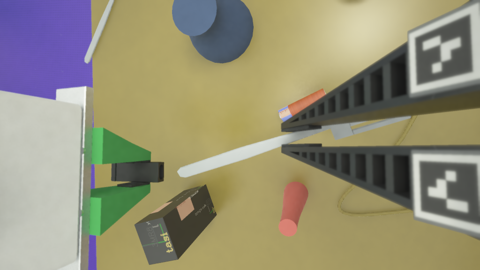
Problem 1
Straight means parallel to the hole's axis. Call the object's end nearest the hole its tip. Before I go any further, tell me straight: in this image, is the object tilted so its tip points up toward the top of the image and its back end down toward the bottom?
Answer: No

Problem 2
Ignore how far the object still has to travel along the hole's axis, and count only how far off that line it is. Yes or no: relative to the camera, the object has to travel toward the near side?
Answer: No

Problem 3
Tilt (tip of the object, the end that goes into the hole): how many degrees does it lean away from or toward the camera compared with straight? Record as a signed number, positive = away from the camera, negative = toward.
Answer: 18°

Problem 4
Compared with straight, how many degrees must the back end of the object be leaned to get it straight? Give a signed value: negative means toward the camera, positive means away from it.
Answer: +18°

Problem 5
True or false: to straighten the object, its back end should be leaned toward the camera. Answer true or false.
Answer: false

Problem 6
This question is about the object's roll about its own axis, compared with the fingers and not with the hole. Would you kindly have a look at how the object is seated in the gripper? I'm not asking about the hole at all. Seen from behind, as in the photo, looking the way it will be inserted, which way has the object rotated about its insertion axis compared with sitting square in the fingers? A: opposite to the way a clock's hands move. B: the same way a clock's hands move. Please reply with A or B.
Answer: A
